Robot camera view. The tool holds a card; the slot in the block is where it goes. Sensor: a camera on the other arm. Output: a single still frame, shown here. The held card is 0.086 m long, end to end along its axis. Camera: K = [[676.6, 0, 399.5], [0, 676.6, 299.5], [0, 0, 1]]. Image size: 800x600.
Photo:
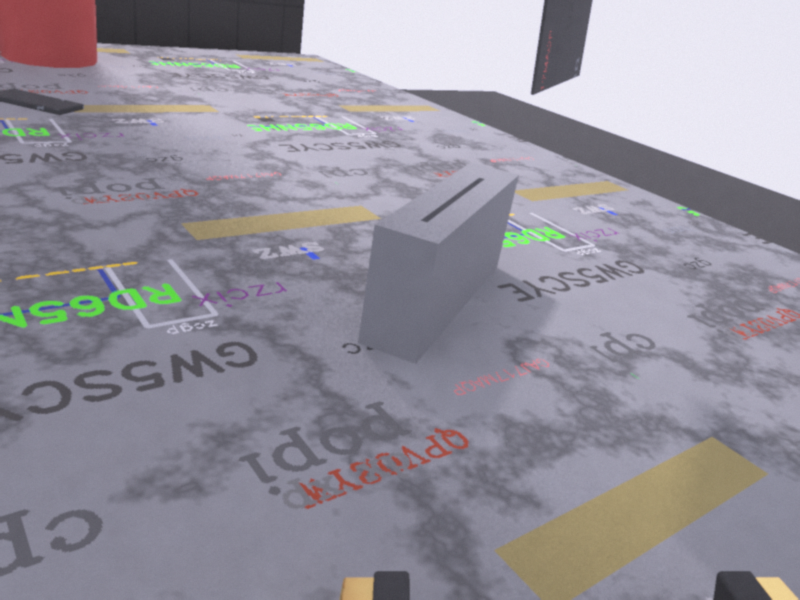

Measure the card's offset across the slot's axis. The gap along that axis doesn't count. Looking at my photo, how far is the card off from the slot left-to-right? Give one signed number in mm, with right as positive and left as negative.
+22 mm
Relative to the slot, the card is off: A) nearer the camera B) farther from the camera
A
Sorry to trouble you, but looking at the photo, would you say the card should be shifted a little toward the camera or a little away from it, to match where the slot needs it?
away
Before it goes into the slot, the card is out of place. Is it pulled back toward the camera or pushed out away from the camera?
Pulled back
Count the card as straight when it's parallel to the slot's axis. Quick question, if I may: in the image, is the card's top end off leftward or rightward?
It is off 4.9° leftward.
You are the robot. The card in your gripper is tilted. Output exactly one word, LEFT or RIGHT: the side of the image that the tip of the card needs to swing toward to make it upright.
LEFT
